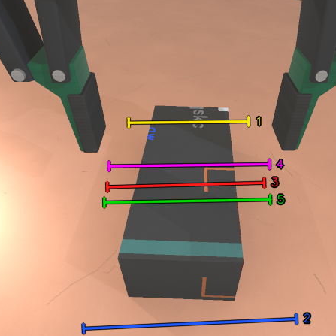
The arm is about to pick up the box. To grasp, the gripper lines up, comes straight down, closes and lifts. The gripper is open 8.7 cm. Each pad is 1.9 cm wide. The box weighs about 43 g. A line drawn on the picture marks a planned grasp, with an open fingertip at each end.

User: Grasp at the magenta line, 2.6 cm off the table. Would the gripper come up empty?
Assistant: No.
